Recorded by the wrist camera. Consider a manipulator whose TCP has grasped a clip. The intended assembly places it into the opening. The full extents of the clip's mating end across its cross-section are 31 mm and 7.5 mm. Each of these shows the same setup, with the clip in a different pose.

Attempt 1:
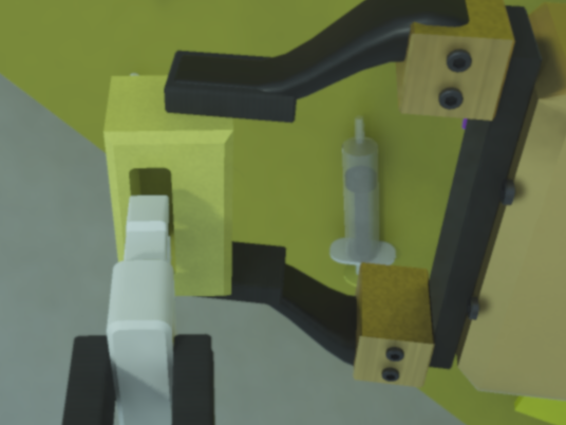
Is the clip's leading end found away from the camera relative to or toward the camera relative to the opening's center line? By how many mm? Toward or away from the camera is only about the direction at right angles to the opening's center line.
0 mm
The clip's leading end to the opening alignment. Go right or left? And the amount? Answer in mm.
0 mm
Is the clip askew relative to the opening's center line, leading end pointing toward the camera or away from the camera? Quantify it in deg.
0 degrees
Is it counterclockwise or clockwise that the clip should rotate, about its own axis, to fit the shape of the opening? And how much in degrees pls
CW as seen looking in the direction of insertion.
0 degrees
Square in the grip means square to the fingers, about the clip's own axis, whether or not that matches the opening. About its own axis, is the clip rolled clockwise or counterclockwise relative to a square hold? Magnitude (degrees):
0 degrees
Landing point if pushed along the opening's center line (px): [153, 224]

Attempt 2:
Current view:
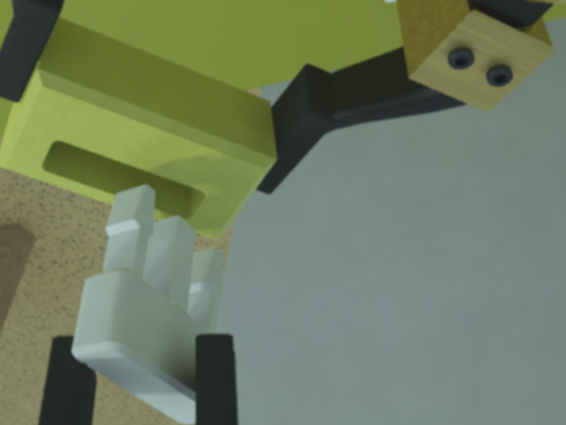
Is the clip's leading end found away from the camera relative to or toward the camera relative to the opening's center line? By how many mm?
9 mm away
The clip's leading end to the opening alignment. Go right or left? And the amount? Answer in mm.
10 mm left
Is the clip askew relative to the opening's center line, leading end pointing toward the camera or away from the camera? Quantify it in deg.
13 degrees toward
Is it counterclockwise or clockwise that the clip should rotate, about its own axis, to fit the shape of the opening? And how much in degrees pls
32 degrees counterclockwise
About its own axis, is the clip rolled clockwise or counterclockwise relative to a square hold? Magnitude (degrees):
31 degrees counterclockwise
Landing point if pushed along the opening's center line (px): [172, 215]

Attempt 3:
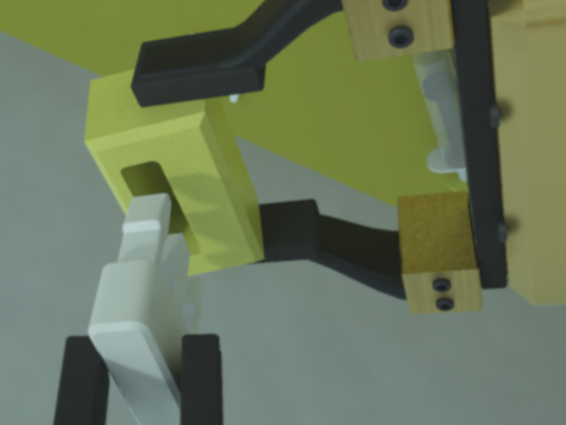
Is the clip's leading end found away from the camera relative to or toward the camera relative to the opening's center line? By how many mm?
2 mm toward
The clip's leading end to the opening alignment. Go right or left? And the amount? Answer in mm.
1 mm left
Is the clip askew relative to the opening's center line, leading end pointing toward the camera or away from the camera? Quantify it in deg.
3 degrees away
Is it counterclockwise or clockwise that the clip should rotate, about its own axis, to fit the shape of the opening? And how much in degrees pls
2 degrees counterclockwise
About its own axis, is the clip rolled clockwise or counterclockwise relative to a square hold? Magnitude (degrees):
14 degrees counterclockwise
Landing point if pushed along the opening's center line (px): [169, 206]

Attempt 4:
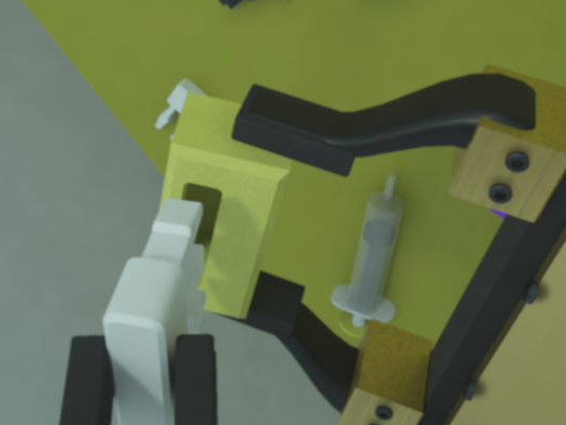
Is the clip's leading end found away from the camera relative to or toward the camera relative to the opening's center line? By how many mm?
8 mm toward
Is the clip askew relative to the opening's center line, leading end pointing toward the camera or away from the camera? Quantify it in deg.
0 degrees
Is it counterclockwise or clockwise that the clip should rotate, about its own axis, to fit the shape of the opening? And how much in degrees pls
11 degrees clockwise
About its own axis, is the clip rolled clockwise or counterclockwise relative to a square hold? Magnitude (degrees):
1 degree counterclockwise
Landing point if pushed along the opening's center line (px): [196, 211]

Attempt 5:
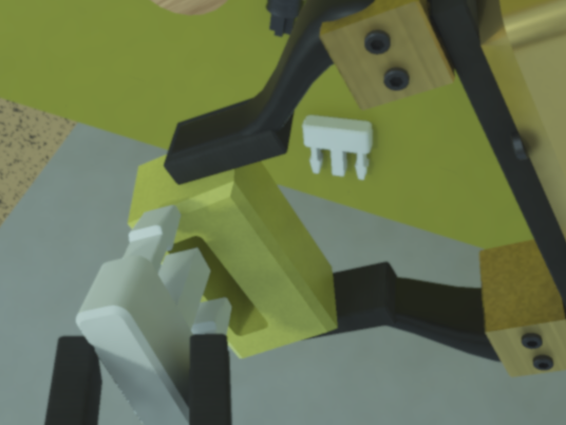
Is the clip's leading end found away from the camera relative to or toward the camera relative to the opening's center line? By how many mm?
10 mm toward
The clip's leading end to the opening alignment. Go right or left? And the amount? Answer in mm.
7 mm right
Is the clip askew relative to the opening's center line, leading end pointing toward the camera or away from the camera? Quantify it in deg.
5 degrees away
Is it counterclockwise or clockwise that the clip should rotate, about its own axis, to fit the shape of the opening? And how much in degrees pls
4 degrees counterclockwise
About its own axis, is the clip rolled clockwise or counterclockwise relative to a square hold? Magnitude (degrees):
25 degrees counterclockwise
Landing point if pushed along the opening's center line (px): [189, 252]

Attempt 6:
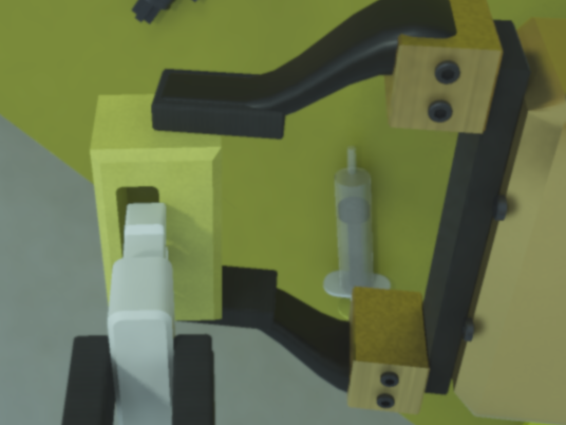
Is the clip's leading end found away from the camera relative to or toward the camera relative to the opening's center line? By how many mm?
2 mm away
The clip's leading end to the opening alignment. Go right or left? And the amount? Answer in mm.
2 mm left
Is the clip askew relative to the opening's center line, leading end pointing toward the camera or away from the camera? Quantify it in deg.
3 degrees away
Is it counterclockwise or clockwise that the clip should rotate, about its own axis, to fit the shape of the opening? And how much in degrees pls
0 degrees
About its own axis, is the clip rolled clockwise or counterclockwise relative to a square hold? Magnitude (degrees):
0 degrees
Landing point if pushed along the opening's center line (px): [150, 252]

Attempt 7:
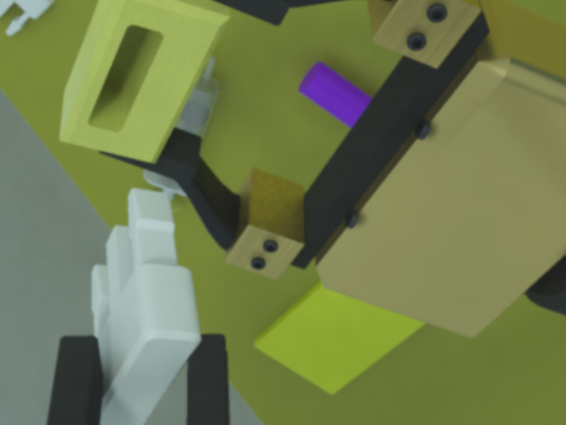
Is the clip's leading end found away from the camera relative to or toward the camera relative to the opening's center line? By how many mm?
8 mm away
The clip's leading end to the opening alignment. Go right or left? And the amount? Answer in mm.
2 mm left
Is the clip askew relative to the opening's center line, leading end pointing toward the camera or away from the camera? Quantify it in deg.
2 degrees toward
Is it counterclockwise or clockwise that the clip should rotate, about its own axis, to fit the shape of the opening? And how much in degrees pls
1 degree clockwise
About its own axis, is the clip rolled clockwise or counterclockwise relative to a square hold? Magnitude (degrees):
22 degrees clockwise
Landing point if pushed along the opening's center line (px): [130, 106]

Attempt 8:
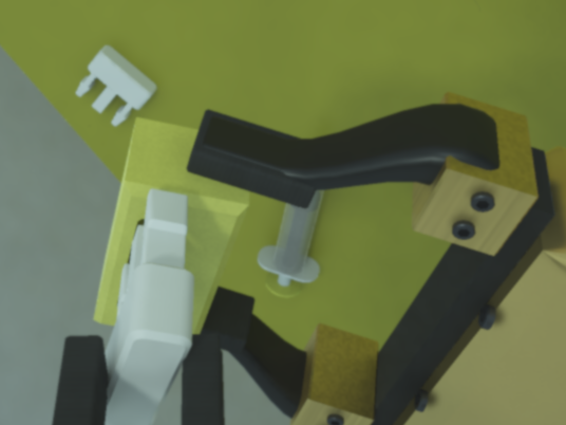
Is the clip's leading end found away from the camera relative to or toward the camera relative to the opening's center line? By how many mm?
13 mm toward
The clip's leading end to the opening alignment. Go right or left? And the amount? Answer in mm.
1 mm left
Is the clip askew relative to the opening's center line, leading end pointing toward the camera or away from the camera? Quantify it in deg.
2 degrees toward
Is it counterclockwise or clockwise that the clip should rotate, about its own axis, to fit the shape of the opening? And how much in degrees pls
3 degrees counterclockwise
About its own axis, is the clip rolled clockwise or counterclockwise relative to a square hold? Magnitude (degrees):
16 degrees clockwise
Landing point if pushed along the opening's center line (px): [154, 230]
